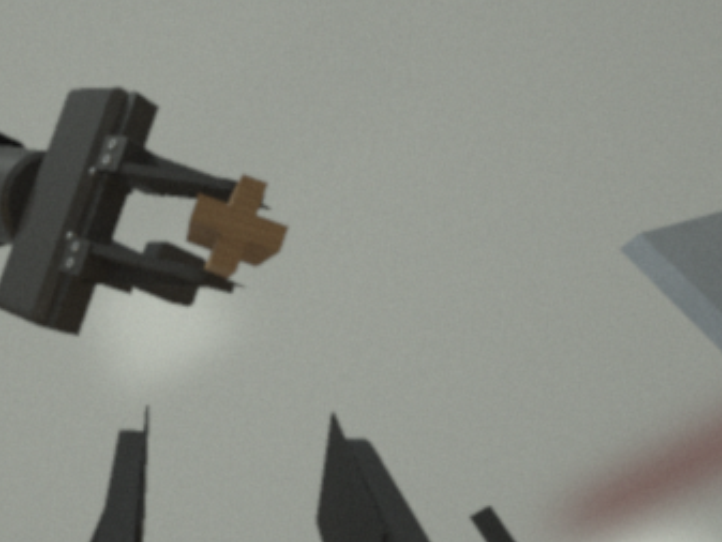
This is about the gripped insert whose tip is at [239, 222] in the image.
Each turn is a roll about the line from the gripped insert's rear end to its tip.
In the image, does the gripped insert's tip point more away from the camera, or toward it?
Toward
